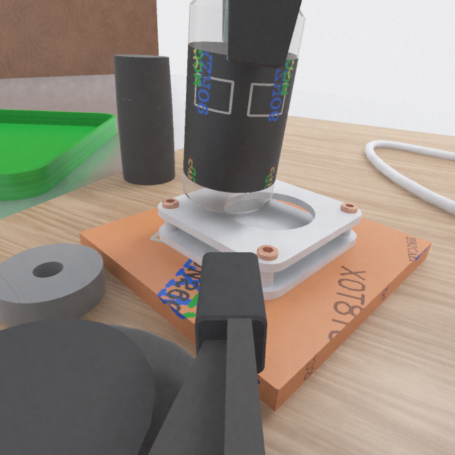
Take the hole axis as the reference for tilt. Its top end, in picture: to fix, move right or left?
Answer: left
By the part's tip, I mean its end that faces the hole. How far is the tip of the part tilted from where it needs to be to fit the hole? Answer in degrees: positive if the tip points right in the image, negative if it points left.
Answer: -4°
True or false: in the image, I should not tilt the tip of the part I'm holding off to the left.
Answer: True
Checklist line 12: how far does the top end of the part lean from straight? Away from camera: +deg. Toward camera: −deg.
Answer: -5°
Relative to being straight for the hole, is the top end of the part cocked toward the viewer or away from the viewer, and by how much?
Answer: Toward the viewer, 5°
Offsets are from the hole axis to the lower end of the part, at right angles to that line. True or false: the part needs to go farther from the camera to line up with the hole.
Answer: True
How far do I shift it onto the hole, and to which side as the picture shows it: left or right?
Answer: 16.2 mm to the right
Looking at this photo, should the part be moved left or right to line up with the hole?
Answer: It should be moved right.
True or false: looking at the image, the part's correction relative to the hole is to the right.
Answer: True
